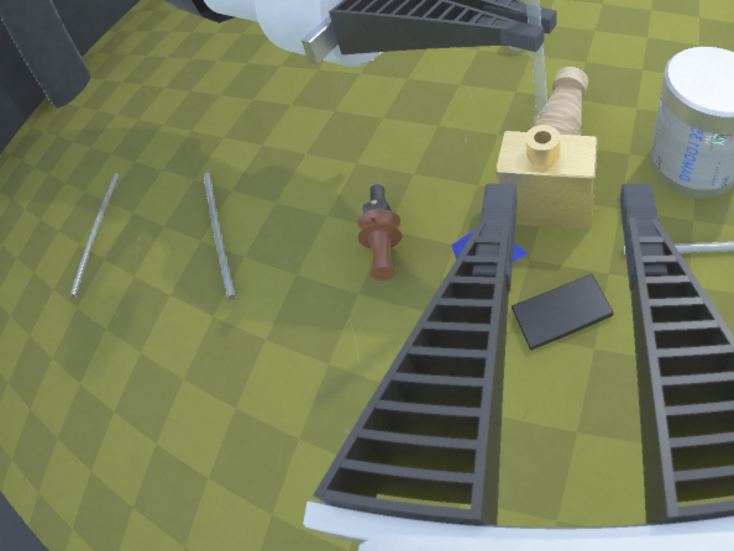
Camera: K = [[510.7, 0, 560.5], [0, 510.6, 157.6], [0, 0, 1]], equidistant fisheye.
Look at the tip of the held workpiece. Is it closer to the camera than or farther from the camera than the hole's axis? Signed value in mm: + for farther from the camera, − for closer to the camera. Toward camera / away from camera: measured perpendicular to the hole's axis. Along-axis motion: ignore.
-0.5
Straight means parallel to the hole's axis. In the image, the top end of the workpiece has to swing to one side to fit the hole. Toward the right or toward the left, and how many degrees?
Toward the right, 2°
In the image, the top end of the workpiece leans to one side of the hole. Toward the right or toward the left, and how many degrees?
Toward the left, 2°
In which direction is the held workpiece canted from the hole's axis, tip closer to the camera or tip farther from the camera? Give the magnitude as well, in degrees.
5 degrees closer
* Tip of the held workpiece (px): (542, 108)
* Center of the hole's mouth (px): (542, 137)
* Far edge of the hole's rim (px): (542, 131)
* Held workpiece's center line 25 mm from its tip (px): (538, 67)
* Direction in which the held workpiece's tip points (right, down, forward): [0.04, 0.72, 0.70]
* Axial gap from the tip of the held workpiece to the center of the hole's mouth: 21.3 mm
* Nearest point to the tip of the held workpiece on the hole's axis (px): (541, 108)
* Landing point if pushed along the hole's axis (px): (543, 138)
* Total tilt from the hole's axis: 5 degrees
